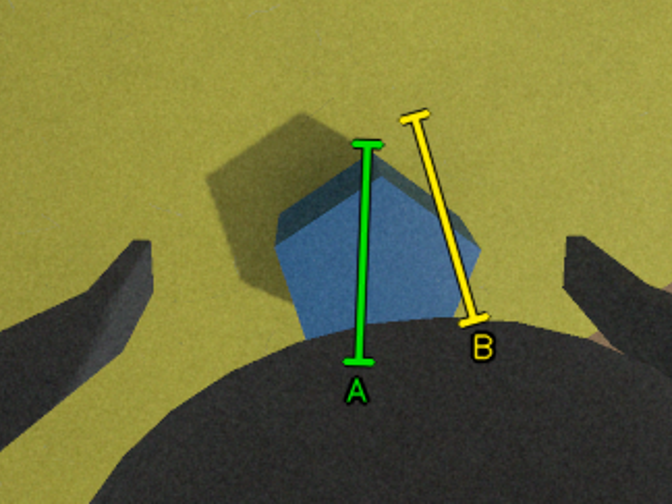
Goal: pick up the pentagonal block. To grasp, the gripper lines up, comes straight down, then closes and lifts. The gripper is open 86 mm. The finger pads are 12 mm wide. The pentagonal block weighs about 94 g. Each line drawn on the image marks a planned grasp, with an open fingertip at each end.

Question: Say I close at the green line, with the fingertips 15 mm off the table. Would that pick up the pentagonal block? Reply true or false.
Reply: true
